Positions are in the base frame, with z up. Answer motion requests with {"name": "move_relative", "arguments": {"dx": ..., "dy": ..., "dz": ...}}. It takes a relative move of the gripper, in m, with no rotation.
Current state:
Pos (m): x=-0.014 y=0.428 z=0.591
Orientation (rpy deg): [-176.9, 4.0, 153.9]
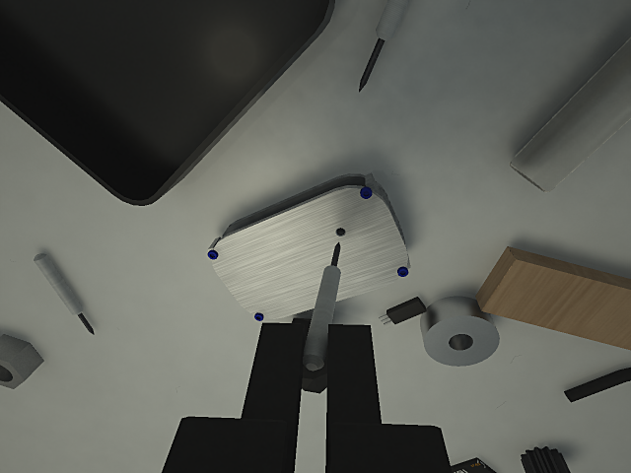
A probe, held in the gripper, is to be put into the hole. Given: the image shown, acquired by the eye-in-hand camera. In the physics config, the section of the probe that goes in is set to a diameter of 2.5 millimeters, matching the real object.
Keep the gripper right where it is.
{"name": "move_relative", "arguments": {"dx": 0.000, "dy": 0.000, "dz": 0.000}}

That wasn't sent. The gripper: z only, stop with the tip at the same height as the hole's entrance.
{"name": "move_relative", "arguments": {"dx": 0.000, "dy": 0.000, "dz": -0.002}}

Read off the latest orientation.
[-176.9, 4.0, 153.9]
